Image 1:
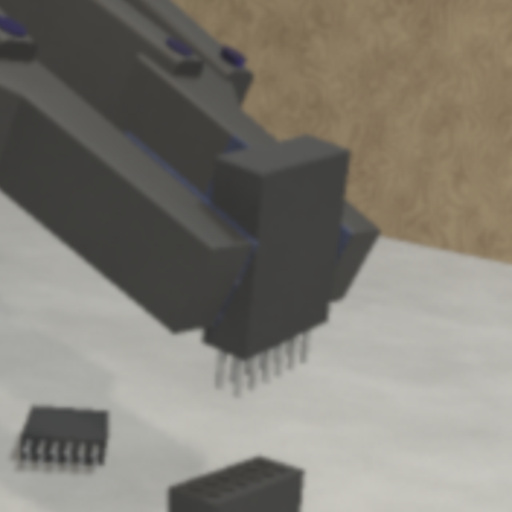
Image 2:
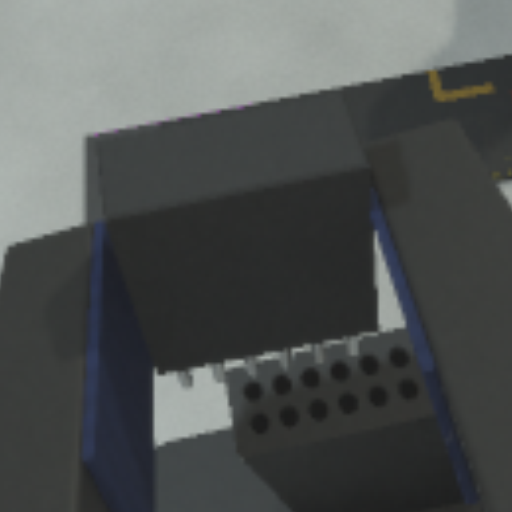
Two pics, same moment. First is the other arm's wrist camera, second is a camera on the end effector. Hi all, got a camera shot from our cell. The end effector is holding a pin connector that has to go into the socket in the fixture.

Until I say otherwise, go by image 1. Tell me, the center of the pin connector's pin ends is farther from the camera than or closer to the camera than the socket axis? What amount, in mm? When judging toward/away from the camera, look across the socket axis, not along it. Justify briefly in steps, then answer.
Image 1: tip at (262, 374), socket at (239, 478)
Image 2: tip at (266, 350), socket at (328, 390)
Let g be the gap along the axis, d the offset away from image 1's camera, and s the offset to the right in image 1
s ≈ 2.4 mm
In image 1 it looks 16.6 mm out along the axis: 0.94 g + 0.34 d = 16.6
In image 2 it looks -3.5 mm across the axis (right is positive): -0.96 d - 0.29 s = -3.5
Solving: g = 16.6 mm, d = 2.9 mm
=> 2.9 mm farther

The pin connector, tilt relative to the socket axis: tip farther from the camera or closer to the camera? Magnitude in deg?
11° farther
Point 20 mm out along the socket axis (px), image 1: (248, 356)
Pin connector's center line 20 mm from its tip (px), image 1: (275, 252)
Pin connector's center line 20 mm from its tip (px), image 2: (246, 246)
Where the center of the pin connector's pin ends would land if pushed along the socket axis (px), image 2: (296, 395)
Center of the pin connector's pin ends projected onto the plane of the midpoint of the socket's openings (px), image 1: (255, 473)

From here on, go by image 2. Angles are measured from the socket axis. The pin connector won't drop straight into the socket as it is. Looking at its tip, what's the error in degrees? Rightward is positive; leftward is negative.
-7°

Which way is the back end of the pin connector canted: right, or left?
It's canted right.
